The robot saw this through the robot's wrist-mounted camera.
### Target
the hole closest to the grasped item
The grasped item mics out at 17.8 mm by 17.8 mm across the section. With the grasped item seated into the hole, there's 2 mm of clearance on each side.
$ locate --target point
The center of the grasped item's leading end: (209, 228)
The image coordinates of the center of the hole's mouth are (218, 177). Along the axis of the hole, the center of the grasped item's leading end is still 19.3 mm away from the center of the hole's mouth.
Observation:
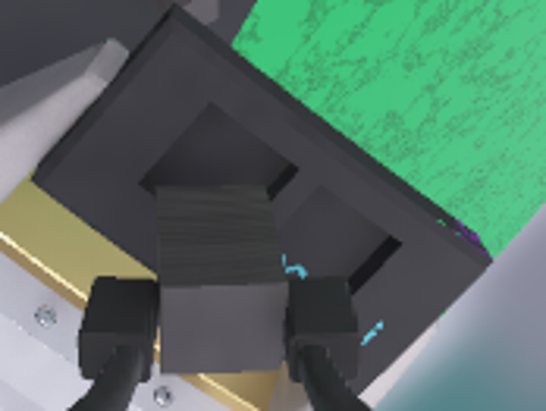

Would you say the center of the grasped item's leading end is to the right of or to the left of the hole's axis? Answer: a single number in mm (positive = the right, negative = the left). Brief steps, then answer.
Leading end at (209, 228), hole at (218, 177)
Gap along the axis ≈ 19.3 mm
Pushed straight in, it lands at (210, 185)
Its miss has a component of 7.8 px to the left
Scale that way ≈ 5.34 px/mm
Offset = 7.8 / 5.34 = 1.5 mm
=> -1.5

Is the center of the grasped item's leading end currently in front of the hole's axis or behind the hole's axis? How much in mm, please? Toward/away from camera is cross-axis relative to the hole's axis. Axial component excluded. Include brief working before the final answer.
Leading end at (209, 228), hole at (218, 177)
Gap along the axis ≈ 19.3 mm
Pushed straight in, it lands at (210, 185)
Its miss has a component of 8.0 px away from the viewer
Scale that way ≈ 4.81 px/mm
Offset = 8.0 / 4.81 = 1.7 mm
=> Behind, 1.7 mm

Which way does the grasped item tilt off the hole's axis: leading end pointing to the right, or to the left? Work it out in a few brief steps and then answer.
Leading end at (209, 228)
20 mm back along its center line: (219, 304)
If it were straight, that would be at (208, 285)
The difference has a component of 11.7 px to the right
At about 6.83 px/mm, that's 11.7 / 6.83 = 1.7 mm
Its tail end leans asin(1.7 / 20) = 5° that way, so its leading end points to the left
=> Left

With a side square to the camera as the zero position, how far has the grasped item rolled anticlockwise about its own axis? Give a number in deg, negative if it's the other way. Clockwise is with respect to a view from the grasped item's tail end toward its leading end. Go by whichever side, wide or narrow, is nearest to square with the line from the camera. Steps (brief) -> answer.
Across its leading end, its midline runs from (156, 229) to (262, 227)
Square to the camera, that would run from (156, 234) to (262, 222)
So it's rolled about 7° clockwise
=> -7

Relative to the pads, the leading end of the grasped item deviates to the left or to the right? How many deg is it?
Left, 5°

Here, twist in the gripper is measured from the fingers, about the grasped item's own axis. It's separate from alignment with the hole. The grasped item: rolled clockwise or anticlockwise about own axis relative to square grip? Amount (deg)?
Clockwise, 1°

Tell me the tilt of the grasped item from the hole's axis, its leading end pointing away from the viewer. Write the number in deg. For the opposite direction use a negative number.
-10

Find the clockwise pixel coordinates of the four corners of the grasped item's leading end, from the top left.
(156, 186), (265, 183), (259, 267), (156, 269)
